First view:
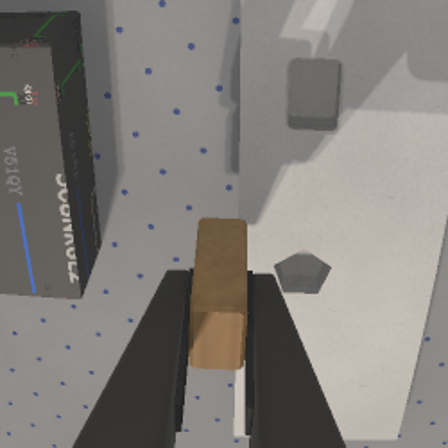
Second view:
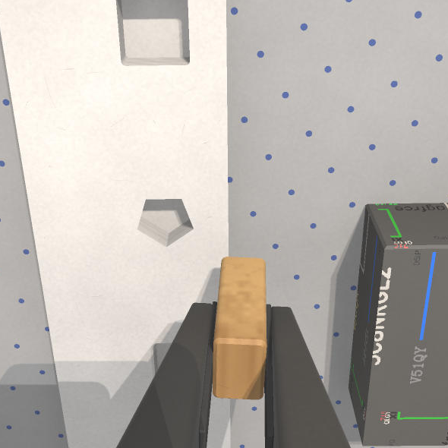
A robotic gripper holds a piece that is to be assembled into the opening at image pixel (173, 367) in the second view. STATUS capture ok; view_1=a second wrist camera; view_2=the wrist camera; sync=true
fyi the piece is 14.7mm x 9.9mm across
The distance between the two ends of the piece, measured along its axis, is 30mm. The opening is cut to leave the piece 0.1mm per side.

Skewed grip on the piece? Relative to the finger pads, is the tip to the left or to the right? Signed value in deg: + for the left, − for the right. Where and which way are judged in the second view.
0

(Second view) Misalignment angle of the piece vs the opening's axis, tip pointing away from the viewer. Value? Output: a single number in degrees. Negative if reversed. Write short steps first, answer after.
Tip at (242, 283)
20 mm back along its center line: (240, 339)
If it were straight, that would be at (245, 337)
The difference has a component of 1.8 px away from the viewer
At about 4.03 px/mm, that's 1.8 / 4.03 = 0.4 mm
Its back end leans asin(0.4 / 20) = 1° that way, so its tip points toward the viewer
=> -1

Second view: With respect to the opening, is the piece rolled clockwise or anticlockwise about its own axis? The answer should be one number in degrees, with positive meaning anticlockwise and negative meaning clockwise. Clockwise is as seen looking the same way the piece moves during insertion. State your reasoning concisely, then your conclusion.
Across its tip, its midline runs from (224, 282) to (260, 284)
Matched to the opening, that would run from (224, 282) to (261, 283)
So it's rolled about 2° clockwise
=> -2

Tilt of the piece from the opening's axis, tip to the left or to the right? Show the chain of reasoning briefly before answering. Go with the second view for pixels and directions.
Tip at (242, 283)
20 mm back along its center line: (240, 339)
If it were straight, that would be at (245, 337)
The difference has a component of 4.6 px to the left
At about 4.98 px/mm, that's 4.6 / 4.98 = 0.9 mm
Its back end leans asin(0.9 / 20) = 3° that way, so its tip points to the right
=> Right

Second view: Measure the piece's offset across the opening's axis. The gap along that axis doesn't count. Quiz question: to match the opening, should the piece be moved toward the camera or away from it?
Away from it

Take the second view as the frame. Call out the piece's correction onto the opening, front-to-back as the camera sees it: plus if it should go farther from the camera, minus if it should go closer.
+31.8 mm
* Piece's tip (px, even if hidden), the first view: (221, 246)
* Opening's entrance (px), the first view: (314, 97)
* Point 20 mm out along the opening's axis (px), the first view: (319, 142)
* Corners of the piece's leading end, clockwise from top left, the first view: (202, 218), (243, 220), (240, 273), (200, 271)
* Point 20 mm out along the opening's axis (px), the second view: (167, 424)
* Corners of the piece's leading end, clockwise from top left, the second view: (224, 257), (262, 259), (259, 307), (223, 306)
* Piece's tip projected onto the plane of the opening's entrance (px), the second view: (241, 265)
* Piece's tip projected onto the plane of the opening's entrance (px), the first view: (224, 226)

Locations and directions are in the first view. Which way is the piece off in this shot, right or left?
It's off to the left.

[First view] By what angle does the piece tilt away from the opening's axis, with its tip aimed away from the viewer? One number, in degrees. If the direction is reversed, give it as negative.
1
